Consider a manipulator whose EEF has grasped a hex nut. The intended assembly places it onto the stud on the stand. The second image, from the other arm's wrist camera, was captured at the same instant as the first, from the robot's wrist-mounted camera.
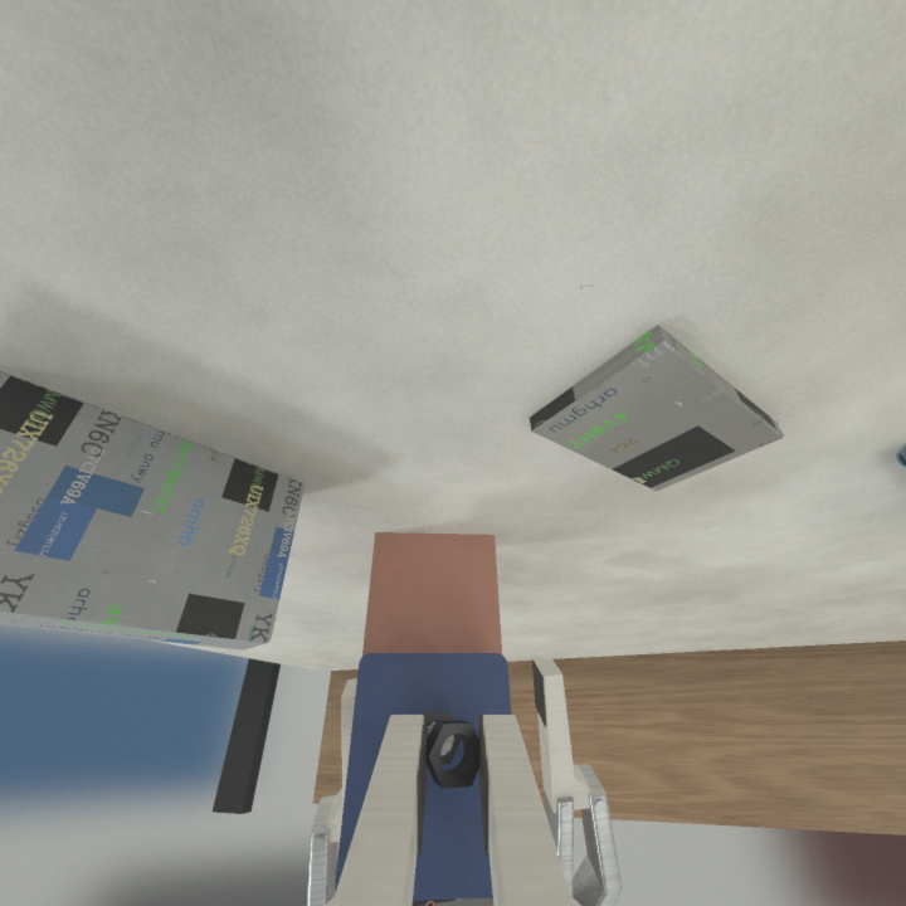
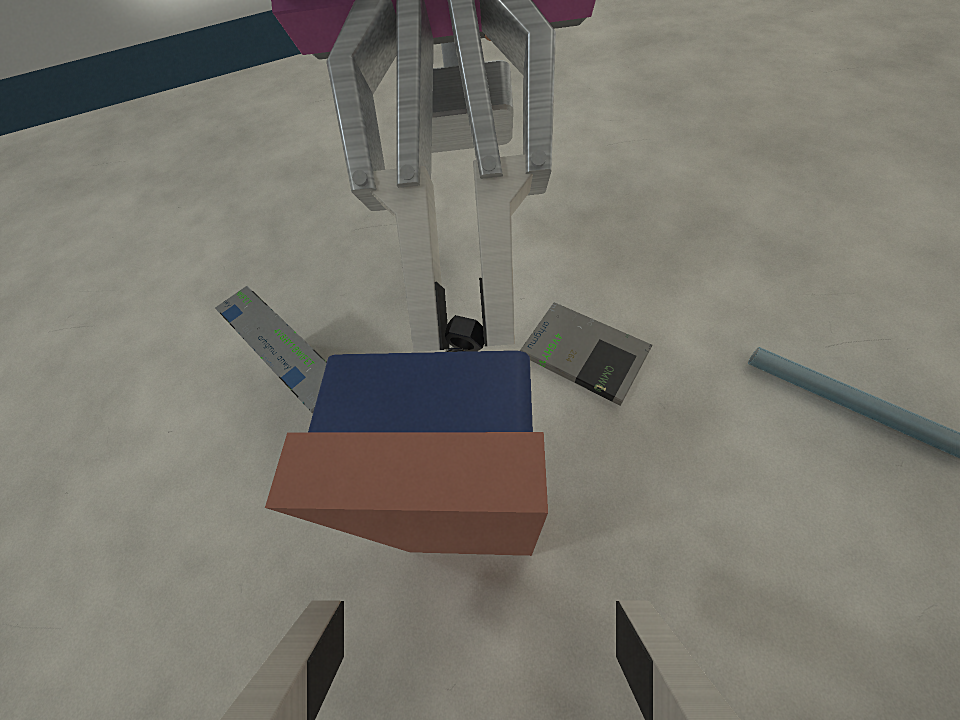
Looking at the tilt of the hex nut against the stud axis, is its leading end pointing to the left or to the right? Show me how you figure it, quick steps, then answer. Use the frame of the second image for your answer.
Leading end at (462, 343)
10 mm back along its center line: (471, 318)
If it were straight, that would be at (463, 319)
The difference has a component of 7.4 px to the right
At about 2.85 px/mm, that's 7.4 / 2.85 = 2.6 mm
Its tail end leans asin(2.6 / 10) = 15° that way, so its leading end points to the left
Answer: Left
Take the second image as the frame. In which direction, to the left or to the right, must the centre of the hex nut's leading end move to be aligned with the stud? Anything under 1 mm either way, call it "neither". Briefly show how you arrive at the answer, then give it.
Leading end at (462, 343), stud at (456, 352)
Gap along the axis ≈ 2.2 mm
Pushed straight on, it lands at (461, 349)
Its miss has a component of 5.3 px to the right
Scale that way ≈ 2.94 px/mm
Offset = 5.3 / 2.94 = 1.8 mm
Answer: Left
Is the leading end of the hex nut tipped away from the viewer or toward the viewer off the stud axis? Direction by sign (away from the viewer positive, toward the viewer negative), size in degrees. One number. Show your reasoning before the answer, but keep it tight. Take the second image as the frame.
Leading end at (462, 343)
10 mm back along its center line: (471, 318)
If it were straight, that would be at (463, 319)
The difference has a component of 2.9 px toward the viewer
At about 1.7 px/mm, that's 2.9 / 1.7 = 1.7 mm
Its tail end leans asin(1.7 / 10) = 10° that way, so its leading end points away from the viewer
Answer: 10
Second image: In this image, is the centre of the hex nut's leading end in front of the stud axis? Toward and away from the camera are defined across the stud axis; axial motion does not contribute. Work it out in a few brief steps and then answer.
Leading end at (462, 343), stud at (456, 352)
Gap along the axis ≈ 2.2 mm
Pushed straight on, it lands at (461, 349)
Its miss has a component of 4.2 px toward the viewer
Scale that way ≈ 1.54 px/mm
Offset = 4.2 / 1.54 = 2.7 mm
Answer: Yes
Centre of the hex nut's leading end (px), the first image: (448, 749)
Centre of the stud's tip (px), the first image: (439, 738)
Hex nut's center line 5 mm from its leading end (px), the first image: (455, 753)
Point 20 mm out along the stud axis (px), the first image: (442, 739)
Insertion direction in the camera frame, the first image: [-0.06, 0.55, 0.83]
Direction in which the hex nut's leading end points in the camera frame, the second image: [-0.30, 0.89, -0.35]
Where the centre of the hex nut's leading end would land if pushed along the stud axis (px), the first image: (447, 749)
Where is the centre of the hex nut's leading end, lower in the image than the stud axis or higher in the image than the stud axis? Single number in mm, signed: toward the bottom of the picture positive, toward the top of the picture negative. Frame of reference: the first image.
2.4
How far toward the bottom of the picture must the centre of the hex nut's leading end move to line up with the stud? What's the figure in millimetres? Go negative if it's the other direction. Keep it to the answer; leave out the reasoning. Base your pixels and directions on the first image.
-2.4
